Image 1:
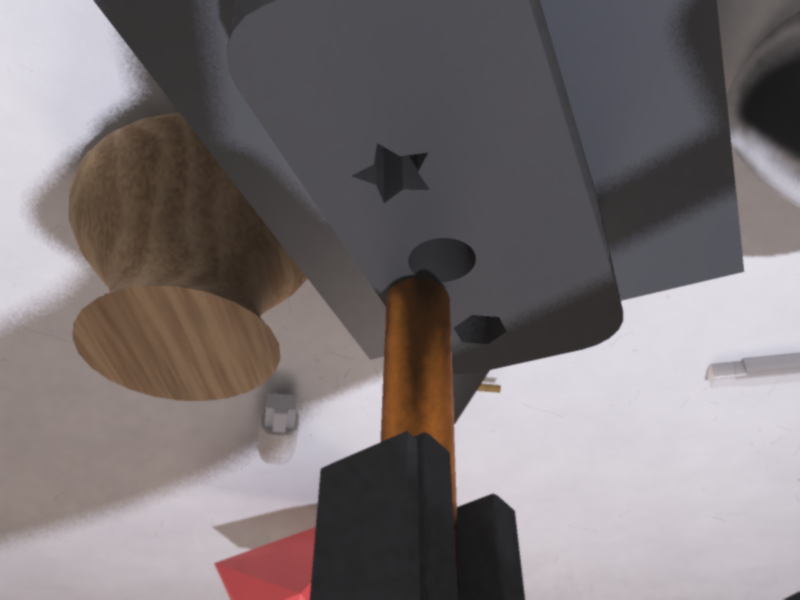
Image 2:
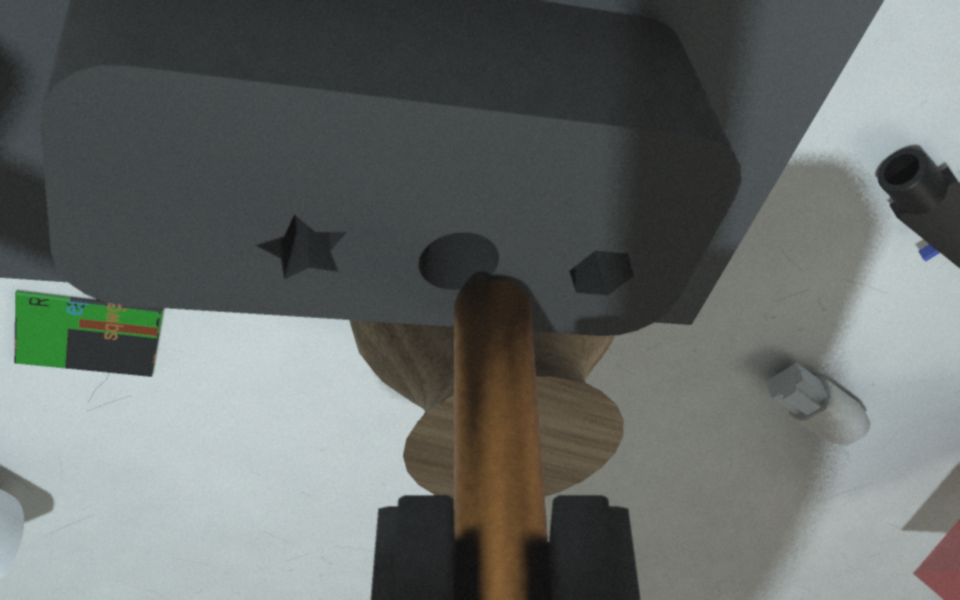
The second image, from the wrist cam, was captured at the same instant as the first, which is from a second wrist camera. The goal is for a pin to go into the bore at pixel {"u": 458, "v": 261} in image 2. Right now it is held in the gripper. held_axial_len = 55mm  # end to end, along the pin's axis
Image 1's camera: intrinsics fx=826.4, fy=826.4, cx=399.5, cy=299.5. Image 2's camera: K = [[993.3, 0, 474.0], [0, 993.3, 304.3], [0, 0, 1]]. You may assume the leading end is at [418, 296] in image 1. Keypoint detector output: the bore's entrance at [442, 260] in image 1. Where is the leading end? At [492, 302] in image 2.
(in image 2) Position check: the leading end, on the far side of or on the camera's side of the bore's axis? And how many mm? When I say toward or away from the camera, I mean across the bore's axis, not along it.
Far side, 8.8 mm

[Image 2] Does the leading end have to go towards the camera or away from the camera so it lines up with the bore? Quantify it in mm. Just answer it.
Towards, 8.8 mm

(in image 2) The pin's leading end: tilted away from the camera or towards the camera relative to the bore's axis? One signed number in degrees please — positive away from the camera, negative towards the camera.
3

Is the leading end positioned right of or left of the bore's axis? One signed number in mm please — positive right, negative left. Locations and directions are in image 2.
3.7

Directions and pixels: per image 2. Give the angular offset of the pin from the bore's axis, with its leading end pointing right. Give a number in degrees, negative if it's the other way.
6
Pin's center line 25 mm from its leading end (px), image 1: [417, 409]
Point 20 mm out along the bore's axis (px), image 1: [447, 358]
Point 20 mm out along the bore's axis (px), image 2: [477, 371]
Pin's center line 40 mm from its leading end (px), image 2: [500, 538]
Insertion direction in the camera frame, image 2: [-0.13, -0.74, 0.66]
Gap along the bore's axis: 1.0 mm
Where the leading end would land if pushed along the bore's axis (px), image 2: [491, 297]
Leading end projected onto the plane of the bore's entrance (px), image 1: [418, 292]

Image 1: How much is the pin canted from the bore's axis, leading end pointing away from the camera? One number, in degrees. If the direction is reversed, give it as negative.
7

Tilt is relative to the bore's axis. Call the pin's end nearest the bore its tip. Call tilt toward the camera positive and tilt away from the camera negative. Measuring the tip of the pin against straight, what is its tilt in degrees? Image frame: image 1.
-7°

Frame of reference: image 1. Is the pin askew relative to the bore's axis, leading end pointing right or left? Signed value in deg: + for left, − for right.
-2

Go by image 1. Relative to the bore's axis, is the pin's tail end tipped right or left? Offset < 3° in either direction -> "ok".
ok
